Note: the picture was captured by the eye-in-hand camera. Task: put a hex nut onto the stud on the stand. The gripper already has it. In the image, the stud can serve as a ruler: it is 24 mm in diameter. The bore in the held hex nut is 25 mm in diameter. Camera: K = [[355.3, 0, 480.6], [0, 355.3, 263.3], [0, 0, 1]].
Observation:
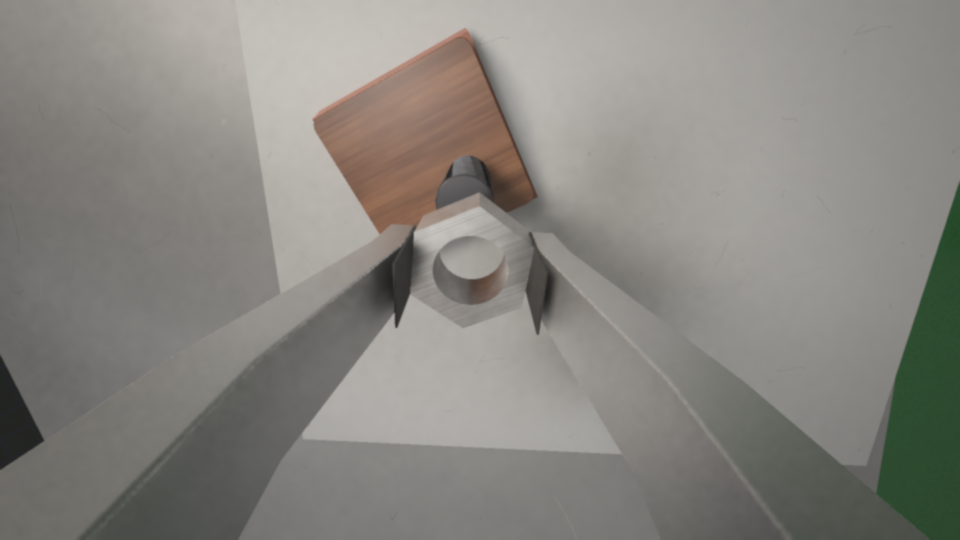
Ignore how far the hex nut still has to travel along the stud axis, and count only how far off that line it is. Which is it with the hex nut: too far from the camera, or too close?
Too far from the camera, 14 mm.
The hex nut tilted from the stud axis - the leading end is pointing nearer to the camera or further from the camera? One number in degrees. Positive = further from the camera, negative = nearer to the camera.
0.0
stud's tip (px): [464, 203]
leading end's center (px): [471, 249]
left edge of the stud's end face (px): [437, 200]
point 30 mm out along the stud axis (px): [460, 226]
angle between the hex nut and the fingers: 0.1°
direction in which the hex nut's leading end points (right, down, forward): [0.00, -0.40, 0.92]
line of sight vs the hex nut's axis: 21.1°
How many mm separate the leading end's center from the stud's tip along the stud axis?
Can't tell exactly when looking along the axis: roughly 7 to 23 mm. A look from the side would settle it.
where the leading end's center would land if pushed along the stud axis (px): [472, 238]
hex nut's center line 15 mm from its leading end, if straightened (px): [470, 265]
